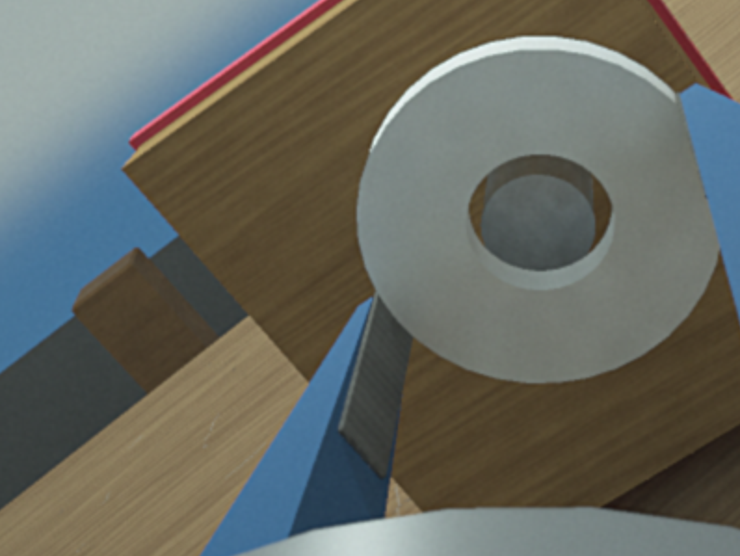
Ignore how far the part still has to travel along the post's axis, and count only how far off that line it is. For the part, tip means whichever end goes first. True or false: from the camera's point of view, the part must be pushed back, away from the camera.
True

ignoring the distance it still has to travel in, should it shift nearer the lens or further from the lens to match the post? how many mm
further from the lens, 7 mm

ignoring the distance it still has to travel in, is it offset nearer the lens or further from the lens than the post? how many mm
nearer the lens, 7 mm
